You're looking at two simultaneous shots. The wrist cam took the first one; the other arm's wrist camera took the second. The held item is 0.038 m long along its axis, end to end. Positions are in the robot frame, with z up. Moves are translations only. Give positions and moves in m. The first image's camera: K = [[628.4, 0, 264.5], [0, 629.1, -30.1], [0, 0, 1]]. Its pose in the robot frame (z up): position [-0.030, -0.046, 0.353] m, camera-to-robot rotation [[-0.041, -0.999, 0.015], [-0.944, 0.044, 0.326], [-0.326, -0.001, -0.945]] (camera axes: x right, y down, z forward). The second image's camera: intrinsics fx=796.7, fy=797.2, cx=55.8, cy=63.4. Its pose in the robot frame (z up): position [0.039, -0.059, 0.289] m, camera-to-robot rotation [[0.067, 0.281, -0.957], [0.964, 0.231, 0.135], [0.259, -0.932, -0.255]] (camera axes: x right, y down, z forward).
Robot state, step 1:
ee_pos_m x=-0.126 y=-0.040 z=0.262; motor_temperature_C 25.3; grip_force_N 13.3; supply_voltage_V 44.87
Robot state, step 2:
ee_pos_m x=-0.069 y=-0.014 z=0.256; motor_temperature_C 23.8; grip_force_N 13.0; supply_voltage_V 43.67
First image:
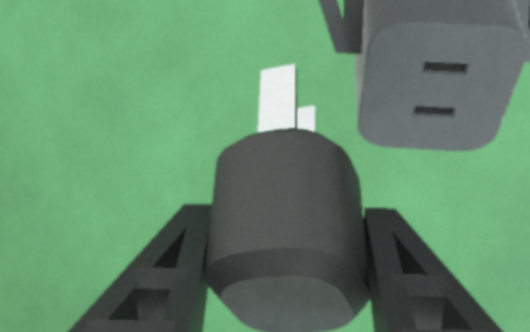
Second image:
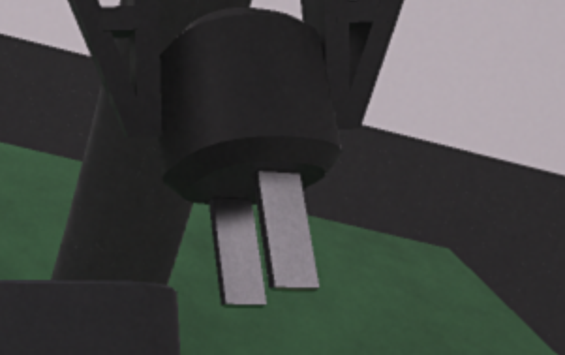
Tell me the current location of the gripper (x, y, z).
x=-0.069 y=-0.014 z=0.256
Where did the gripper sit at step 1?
x=-0.126 y=-0.040 z=0.262
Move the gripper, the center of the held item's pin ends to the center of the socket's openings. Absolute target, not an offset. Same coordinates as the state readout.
x=-0.070 y=-0.041 z=0.249
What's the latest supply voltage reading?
43.67 V
